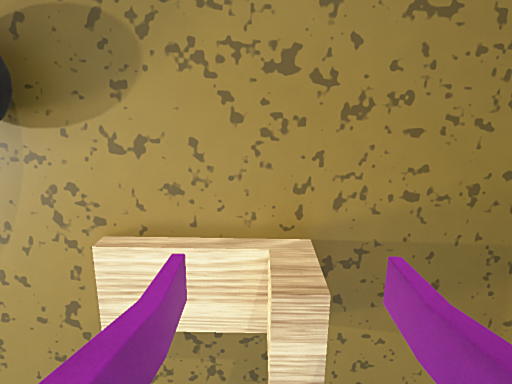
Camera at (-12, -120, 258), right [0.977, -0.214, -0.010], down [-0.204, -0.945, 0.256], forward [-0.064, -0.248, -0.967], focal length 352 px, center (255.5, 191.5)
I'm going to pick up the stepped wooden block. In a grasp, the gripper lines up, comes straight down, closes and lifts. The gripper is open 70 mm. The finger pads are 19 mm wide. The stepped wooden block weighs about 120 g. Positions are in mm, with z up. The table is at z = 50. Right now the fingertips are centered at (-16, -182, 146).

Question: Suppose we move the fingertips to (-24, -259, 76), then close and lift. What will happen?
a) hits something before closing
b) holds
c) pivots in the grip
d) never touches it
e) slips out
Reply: b
